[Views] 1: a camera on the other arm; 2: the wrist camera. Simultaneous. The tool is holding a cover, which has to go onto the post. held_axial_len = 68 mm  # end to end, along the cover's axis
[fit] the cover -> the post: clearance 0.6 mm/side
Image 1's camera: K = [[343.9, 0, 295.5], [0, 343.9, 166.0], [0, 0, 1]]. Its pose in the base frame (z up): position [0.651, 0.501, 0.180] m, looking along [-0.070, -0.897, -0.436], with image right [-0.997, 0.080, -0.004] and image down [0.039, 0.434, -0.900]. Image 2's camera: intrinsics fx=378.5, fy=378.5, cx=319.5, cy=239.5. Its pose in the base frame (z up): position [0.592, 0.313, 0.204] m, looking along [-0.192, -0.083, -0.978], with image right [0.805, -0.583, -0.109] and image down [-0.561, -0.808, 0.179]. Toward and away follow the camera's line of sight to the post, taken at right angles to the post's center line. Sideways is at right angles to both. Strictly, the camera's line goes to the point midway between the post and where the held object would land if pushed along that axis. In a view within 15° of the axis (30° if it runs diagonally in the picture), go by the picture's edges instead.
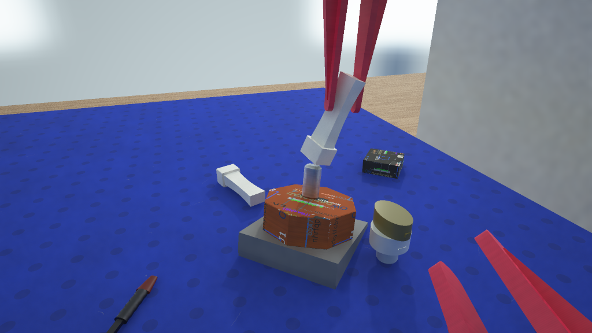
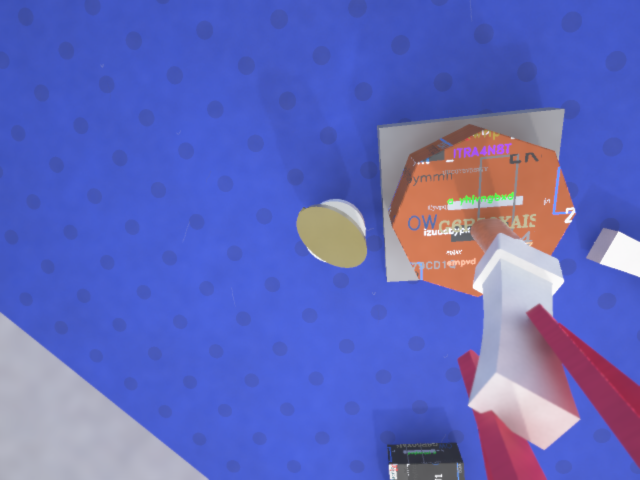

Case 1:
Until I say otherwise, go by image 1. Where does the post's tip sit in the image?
[313, 164]
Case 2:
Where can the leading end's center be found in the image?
[314, 158]
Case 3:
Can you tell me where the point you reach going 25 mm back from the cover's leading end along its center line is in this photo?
[327, 130]
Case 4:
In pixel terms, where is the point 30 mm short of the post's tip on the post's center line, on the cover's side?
[317, 127]
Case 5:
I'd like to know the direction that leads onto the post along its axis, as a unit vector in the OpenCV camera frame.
[-0.08, 0.96, 0.27]
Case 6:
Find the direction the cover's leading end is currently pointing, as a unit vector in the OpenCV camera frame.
[-0.38, 0.85, 0.37]
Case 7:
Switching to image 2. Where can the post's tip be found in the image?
[510, 254]
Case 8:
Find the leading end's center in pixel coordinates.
[515, 264]
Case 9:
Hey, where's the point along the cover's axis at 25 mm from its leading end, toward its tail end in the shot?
[516, 301]
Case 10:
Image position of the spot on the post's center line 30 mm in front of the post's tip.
[548, 295]
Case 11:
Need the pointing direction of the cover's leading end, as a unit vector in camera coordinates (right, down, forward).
[0.41, -0.39, 0.83]
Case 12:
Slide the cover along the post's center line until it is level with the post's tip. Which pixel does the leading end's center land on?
[510, 258]
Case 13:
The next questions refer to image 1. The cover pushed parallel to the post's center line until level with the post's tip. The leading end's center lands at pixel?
[314, 164]
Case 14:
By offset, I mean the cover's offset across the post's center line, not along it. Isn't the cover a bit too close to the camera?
No
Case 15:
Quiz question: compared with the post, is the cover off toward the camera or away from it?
Away from it
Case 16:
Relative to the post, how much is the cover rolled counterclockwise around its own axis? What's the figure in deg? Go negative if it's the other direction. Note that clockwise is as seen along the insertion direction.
-25.8
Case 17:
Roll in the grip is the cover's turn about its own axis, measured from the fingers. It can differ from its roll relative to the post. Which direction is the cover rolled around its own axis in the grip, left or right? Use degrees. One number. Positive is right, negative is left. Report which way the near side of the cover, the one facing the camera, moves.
22.7
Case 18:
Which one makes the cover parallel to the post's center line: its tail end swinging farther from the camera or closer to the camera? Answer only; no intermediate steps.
Farther
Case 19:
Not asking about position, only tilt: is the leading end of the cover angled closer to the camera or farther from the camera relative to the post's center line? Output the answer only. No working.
Farther
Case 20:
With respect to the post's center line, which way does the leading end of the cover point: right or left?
Left
